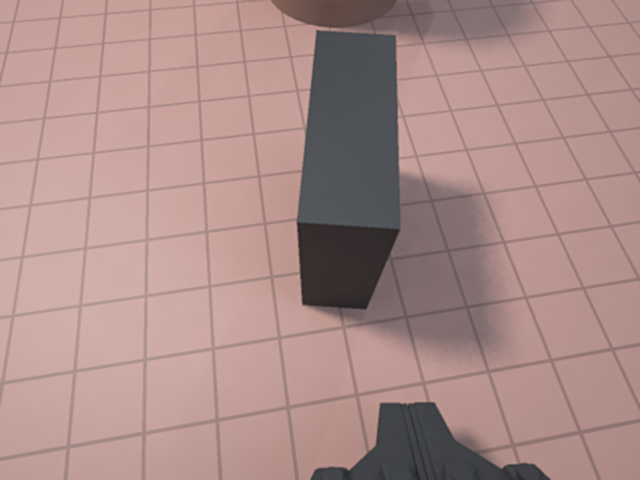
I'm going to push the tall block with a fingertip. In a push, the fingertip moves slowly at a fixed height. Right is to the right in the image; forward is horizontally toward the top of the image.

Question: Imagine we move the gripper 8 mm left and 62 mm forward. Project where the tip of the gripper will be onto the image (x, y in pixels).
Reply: (365, 235)

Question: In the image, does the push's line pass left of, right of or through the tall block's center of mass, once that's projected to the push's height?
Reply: Right of it

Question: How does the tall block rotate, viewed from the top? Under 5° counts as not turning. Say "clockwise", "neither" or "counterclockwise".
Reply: counterclockwise

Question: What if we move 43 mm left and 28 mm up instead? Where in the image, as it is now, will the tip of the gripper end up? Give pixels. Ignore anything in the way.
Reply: (236, 425)

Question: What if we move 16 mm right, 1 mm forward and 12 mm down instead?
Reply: (447, 428)
